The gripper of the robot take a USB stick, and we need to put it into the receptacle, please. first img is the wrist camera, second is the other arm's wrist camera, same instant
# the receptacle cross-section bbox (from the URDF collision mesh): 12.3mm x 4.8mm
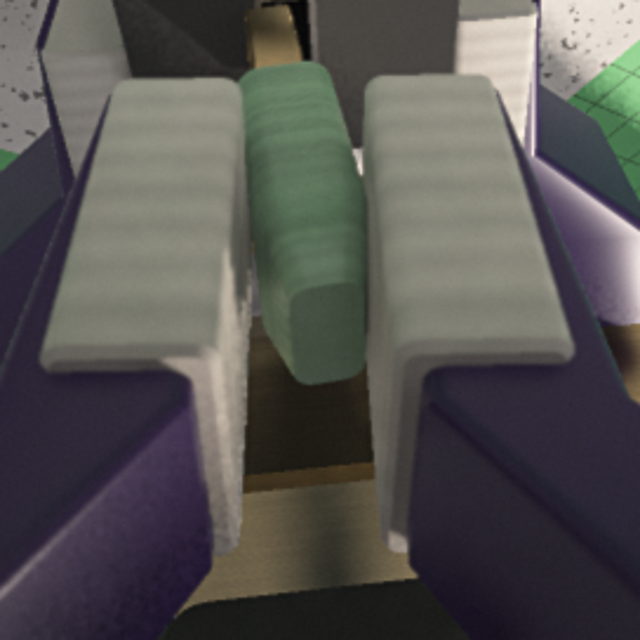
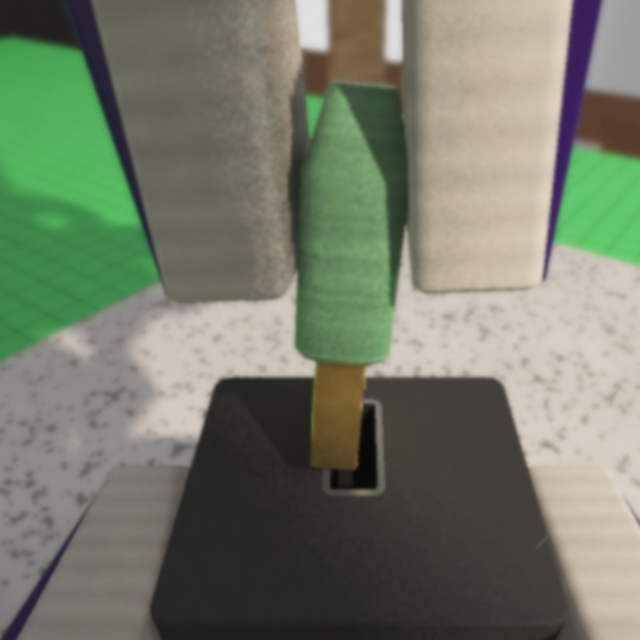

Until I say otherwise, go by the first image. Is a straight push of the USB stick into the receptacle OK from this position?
Not yet. Tilt the USB stick's back end 5° left and 13° farther from the camera, pivoting on its leading end. Move the USB stick 0.0019 m right. Then guide it straight in.

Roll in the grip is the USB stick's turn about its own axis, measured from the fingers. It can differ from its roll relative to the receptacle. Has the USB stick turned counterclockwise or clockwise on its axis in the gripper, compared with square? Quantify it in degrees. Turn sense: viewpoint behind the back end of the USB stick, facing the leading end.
Counterclockwise, 2°

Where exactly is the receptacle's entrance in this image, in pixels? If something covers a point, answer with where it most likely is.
[287, 41]

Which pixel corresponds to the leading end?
[270, 56]

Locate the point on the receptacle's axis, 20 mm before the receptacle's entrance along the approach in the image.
[303, 214]

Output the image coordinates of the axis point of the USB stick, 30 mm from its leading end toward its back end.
[321, 299]

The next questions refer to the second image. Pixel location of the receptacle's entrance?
[354, 443]

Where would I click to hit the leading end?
[335, 434]

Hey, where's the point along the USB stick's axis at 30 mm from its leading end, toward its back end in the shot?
[361, 124]

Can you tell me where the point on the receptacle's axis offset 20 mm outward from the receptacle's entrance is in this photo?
[352, 280]

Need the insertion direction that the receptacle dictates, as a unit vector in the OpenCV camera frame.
[0.00, 0.77, 0.64]

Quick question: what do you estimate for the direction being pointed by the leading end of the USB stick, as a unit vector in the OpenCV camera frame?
[-0.09, 0.89, 0.46]

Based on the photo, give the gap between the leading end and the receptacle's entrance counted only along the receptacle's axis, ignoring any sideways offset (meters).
0.0016 m

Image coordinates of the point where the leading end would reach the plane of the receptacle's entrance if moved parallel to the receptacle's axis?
[335, 445]

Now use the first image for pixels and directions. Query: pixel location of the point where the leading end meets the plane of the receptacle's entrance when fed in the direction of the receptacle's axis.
[269, 44]

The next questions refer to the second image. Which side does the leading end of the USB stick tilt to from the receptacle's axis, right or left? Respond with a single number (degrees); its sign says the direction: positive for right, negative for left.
-5
